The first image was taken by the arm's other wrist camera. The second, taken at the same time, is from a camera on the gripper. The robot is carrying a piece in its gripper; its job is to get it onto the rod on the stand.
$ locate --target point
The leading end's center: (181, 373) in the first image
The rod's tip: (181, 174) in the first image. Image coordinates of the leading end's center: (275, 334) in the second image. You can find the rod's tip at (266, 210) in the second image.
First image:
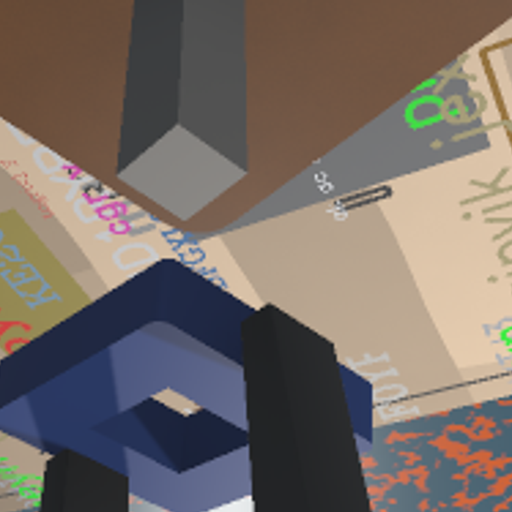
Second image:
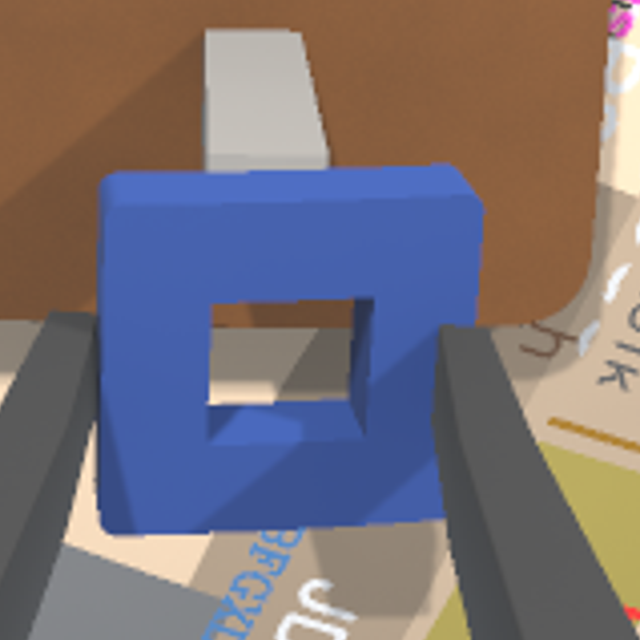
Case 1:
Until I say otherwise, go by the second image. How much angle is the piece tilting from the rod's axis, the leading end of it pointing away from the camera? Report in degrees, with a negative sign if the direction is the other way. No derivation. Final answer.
-1

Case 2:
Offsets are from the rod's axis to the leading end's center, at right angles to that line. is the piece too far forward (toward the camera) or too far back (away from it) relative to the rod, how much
too far forward, 1 mm

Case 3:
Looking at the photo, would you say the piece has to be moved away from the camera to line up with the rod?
Yes

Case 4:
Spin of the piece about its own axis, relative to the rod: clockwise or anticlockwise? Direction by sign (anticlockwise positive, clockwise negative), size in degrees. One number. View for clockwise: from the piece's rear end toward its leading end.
0

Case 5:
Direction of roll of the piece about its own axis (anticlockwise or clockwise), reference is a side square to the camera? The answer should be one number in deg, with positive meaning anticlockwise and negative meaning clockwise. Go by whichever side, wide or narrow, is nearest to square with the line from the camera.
-20
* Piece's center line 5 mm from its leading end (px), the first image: (178, 403)
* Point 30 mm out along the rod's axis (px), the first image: (175, 310)
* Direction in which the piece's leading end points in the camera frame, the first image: [0.11, -0.81, 0.58]
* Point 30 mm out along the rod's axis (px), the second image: (276, 302)
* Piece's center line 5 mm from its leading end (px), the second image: (282, 353)
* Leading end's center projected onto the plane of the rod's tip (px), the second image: (261, 203)
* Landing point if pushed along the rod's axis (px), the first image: (188, 176)

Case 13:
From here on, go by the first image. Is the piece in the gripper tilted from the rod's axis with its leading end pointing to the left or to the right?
Right
